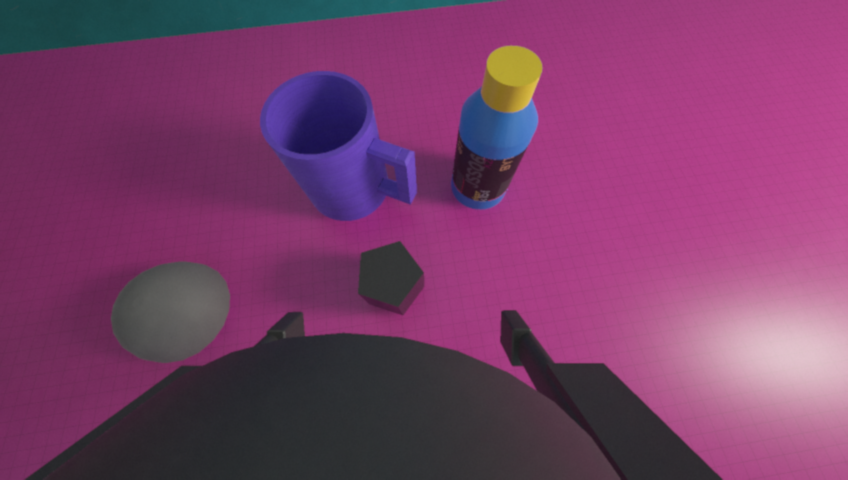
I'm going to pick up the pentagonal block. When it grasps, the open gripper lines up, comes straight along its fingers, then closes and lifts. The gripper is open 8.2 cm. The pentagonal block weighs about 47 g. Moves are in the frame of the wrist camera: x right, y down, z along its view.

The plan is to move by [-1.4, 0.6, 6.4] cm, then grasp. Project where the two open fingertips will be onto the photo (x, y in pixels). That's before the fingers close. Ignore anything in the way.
[320, 309] and [451, 308]

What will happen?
It slips out as the fingers close.
